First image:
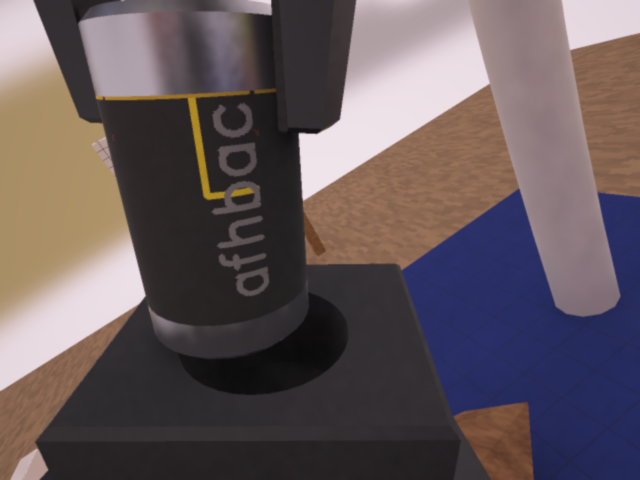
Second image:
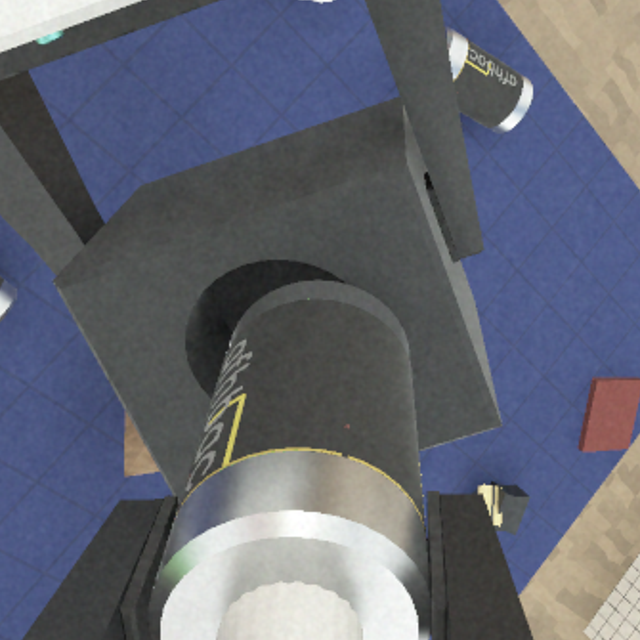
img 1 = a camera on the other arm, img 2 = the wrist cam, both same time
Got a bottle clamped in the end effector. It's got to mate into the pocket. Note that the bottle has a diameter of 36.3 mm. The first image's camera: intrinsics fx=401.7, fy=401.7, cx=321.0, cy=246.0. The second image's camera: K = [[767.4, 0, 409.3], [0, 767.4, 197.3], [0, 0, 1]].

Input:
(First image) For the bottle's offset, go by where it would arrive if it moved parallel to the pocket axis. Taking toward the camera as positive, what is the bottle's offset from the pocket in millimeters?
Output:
-4.6 mm

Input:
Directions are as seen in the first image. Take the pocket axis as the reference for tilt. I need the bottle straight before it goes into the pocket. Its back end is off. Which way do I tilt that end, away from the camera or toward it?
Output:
Toward the camera.

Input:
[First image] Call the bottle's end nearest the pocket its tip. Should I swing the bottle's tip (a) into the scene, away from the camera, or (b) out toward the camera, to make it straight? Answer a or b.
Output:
a

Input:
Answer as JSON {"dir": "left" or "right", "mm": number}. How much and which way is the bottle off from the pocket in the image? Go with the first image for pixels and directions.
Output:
{"dir": "left", "mm": 6.7}

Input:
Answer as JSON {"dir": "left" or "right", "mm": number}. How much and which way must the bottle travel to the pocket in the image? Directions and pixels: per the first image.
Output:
{"dir": "right", "mm": 6.7}
